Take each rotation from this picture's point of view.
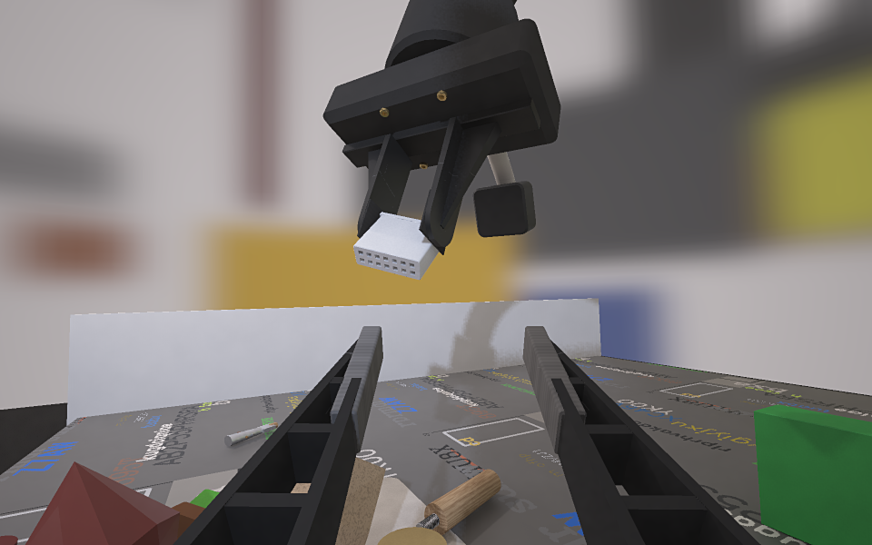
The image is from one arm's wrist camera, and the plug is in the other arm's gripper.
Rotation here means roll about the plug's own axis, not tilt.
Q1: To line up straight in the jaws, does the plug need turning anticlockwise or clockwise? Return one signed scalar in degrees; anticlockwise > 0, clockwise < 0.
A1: 19
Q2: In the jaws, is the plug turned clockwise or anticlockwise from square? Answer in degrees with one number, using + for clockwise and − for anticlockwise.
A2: 19
